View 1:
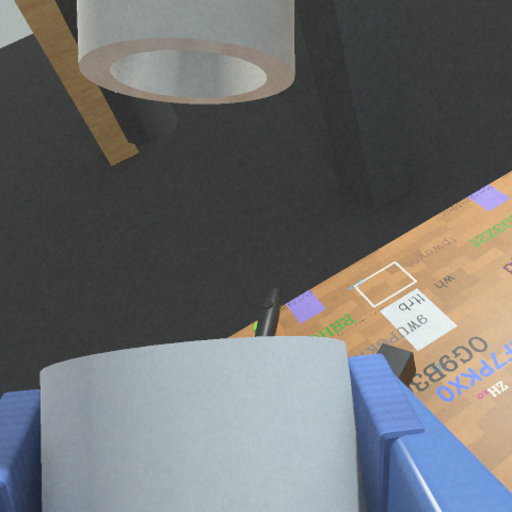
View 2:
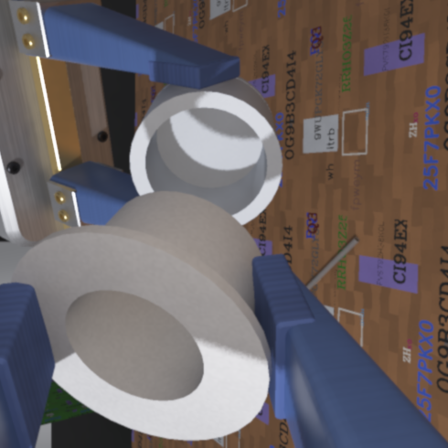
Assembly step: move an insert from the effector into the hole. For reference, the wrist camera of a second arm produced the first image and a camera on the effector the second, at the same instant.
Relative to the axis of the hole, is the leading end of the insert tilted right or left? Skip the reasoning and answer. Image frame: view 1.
Left

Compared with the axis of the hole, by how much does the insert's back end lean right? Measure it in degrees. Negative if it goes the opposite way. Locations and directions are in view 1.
3

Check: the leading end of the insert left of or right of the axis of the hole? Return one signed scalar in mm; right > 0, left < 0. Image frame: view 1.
1.8

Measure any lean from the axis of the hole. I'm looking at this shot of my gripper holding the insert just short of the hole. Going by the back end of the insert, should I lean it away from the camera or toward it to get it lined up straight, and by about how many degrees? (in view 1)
Away from the camera, 17°

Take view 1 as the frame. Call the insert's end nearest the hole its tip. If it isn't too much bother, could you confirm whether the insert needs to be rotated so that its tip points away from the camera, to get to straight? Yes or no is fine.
No

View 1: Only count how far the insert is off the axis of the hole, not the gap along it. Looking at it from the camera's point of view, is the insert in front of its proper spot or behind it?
front

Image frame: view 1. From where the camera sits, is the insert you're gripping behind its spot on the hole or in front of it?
In front
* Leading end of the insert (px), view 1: (190, 77)
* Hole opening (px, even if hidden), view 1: (200, 361)
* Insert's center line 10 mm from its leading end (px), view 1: (189, 13)
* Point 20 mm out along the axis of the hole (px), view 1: (190, 233)
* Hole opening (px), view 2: (206, 167)
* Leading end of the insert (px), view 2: (184, 264)
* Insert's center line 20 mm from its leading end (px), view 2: (140, 336)
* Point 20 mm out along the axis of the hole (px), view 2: (202, 198)
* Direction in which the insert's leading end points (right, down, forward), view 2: [0.28, -0.50, 0.82]
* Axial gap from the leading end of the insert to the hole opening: 46.0 mm
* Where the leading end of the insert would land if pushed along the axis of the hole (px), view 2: (199, 173)
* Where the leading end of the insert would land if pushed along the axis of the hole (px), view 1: (212, 358)

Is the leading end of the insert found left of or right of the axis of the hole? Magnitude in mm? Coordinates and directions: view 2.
Left, 1.8 mm

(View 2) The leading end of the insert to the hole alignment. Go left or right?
Right
